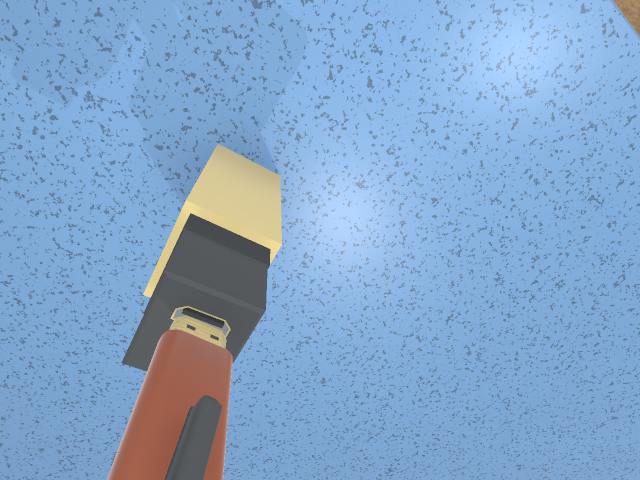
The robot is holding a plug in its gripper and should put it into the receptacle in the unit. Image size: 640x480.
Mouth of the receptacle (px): (202, 321)
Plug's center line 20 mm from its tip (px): (188, 384)
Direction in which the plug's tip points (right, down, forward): [-0.13, -0.37, 0.92]
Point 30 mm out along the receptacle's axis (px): (177, 417)
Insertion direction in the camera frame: [-0.08, -0.46, 0.89]
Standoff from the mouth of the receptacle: 3.4 mm
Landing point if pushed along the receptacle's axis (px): (203, 321)
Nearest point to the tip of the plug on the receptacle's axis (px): (200, 329)

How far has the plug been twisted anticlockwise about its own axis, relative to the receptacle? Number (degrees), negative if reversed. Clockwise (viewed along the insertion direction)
-3.6

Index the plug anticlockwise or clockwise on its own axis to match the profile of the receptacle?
Anticlockwise

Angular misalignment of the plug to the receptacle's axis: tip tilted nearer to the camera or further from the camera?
Further

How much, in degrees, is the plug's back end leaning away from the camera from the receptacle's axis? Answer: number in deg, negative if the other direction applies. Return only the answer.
-5.8
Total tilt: 5.9 deg
